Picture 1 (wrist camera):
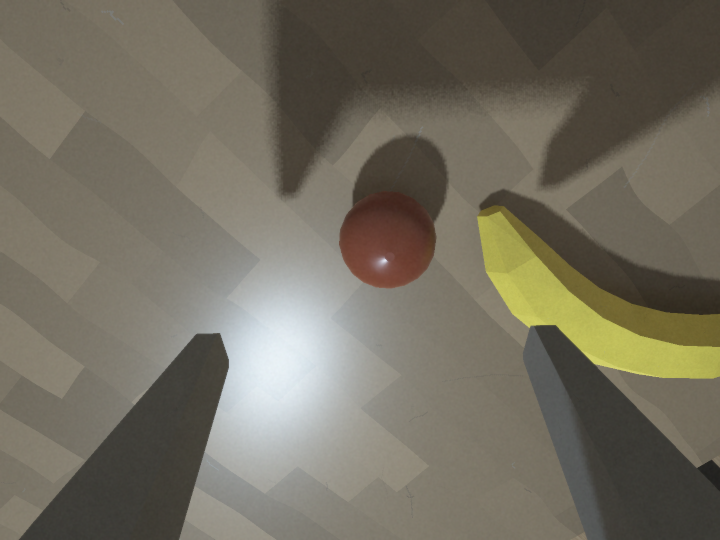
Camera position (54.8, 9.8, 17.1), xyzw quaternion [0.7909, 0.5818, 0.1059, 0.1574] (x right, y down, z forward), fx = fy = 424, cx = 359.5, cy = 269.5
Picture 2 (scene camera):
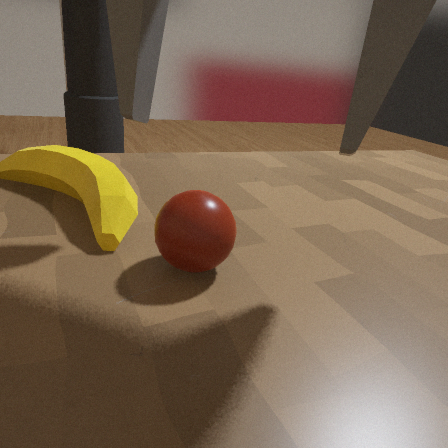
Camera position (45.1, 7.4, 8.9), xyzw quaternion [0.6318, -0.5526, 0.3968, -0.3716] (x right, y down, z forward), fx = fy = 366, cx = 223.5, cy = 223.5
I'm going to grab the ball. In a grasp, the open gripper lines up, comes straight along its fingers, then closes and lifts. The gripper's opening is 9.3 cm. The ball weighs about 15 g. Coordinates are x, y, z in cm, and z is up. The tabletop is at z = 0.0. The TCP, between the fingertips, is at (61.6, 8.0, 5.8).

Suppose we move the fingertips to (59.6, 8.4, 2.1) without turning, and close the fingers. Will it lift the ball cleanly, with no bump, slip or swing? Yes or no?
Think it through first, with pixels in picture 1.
Open fingertips: (244, 248) and (495, 240)
Their height above the table: 2.1 cm
Way in: clear.
The fingers overlap it by 1.5 cm from their tips.
Width at the pads: 3.5 cm
Once gripped, the pads press on it about 10° from head-on.
Weight: about 15 g
Center of mass: (387, 240)
The pads can hold that.
Answer: Yes

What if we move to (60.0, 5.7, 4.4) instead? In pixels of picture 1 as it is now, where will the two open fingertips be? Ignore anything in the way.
(156, 302) and (434, 295)
